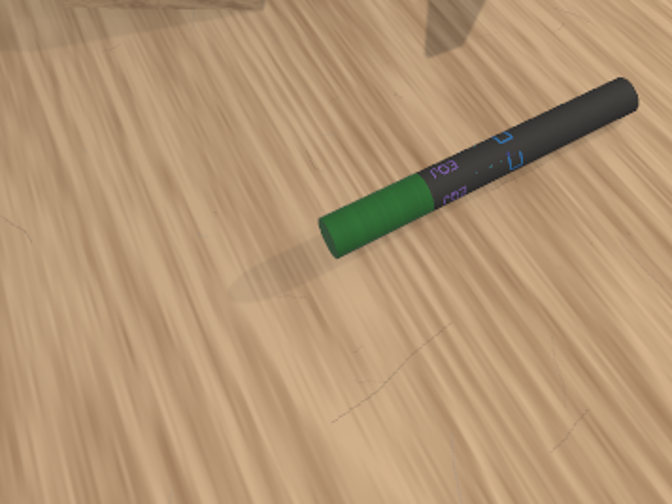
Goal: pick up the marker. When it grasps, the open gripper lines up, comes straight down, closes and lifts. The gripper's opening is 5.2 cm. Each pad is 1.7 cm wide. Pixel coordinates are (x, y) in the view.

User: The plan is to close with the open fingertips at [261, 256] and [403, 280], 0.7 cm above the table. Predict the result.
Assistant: A finger catches its edge, and pushes it aside.
